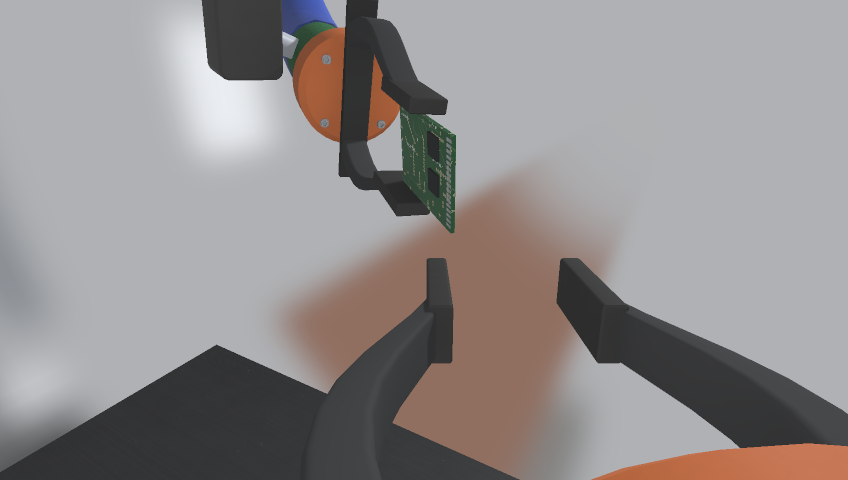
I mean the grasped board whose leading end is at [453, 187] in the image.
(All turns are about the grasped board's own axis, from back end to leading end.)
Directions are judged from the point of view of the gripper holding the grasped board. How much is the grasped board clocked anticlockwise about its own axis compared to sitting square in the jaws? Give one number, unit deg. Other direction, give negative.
-9.4
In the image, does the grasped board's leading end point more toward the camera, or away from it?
toward
